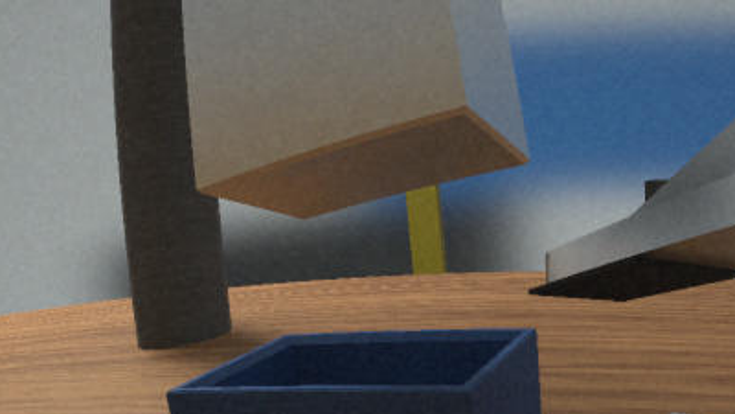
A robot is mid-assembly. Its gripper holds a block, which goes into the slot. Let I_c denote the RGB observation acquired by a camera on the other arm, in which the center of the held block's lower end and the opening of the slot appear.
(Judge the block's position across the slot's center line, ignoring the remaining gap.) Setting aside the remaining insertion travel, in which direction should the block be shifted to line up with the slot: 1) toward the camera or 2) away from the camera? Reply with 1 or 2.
2

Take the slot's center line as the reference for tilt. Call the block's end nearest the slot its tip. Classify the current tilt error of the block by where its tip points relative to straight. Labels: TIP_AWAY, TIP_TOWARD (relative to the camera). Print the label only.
TIP_TOWARD

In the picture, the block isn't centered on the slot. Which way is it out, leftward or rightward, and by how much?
Rightward, 5.4 mm
